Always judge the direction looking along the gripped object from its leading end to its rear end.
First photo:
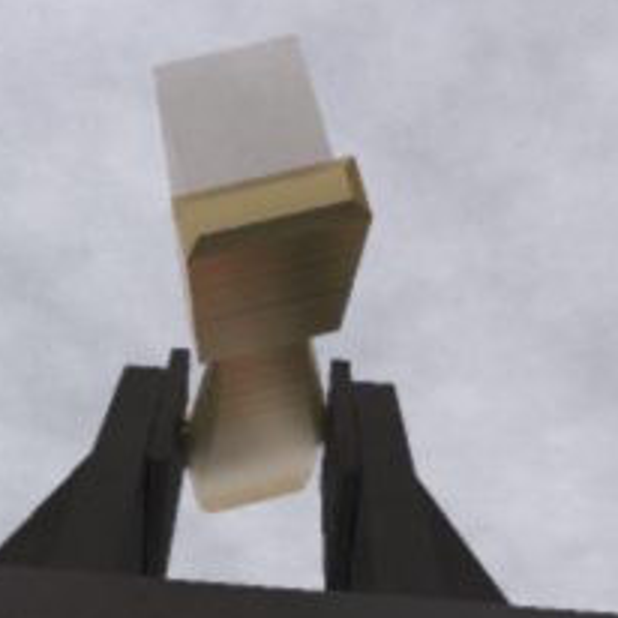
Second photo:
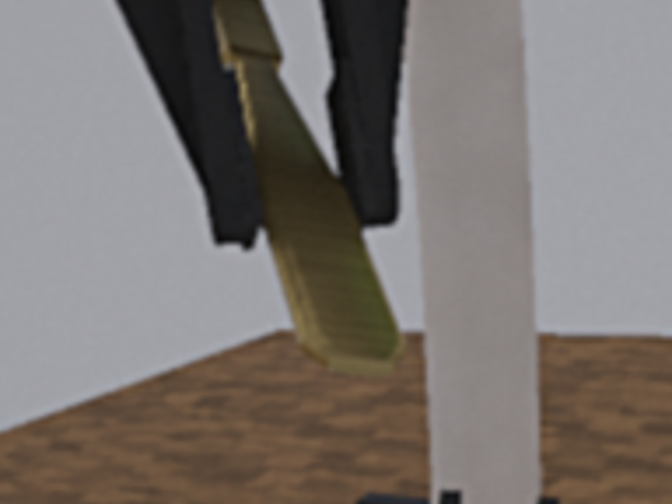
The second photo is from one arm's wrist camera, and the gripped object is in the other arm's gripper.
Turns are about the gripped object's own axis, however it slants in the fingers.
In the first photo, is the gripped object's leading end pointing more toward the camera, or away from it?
Away
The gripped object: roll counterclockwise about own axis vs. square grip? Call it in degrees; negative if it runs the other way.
-18
